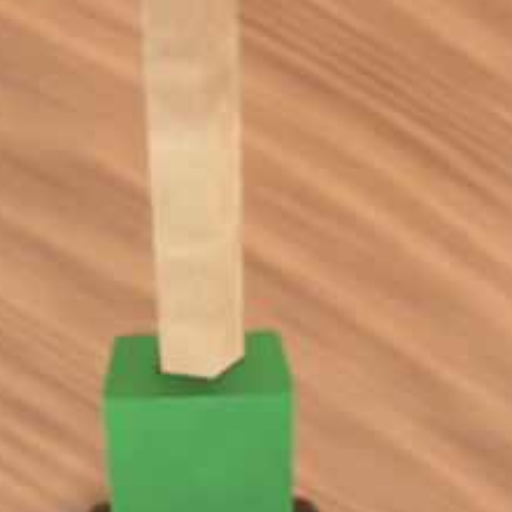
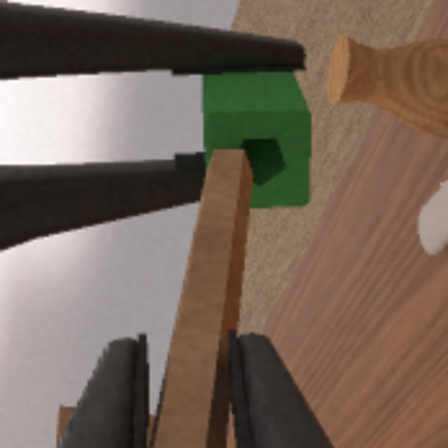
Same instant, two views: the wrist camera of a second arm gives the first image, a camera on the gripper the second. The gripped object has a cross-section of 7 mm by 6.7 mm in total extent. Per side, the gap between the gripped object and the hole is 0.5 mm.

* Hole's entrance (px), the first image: [197, 361]
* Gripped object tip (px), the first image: [198, 357]
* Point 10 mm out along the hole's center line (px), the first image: [194, 251]
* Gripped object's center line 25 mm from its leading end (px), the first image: [186, 52]
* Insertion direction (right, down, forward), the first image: [0.02, 0.91, 0.41]
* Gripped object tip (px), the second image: [229, 167]
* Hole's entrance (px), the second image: [259, 160]
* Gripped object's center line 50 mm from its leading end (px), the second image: [200, 351]
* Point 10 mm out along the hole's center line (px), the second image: [266, 186]
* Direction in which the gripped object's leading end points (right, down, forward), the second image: [0.08, -0.44, 0.89]
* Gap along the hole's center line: 2 mm
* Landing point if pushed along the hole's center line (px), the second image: [228, 162]
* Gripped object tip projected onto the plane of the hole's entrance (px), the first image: [199, 382]
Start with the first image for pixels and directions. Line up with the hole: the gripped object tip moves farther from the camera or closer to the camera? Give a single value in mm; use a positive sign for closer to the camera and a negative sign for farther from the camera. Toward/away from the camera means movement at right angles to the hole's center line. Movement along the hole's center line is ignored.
-5
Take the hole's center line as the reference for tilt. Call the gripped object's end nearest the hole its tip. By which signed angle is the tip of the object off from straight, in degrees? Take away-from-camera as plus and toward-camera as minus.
+7°
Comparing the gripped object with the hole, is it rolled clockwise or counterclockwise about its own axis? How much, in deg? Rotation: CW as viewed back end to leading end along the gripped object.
0°
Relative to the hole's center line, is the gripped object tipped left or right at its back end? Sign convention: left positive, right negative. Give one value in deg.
1
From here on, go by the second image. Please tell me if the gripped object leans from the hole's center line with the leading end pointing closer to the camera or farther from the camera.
Farther
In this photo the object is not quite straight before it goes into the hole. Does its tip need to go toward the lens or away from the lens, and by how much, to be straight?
Toward the lens, 2°
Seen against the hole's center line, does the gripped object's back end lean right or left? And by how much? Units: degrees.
Left, 7°
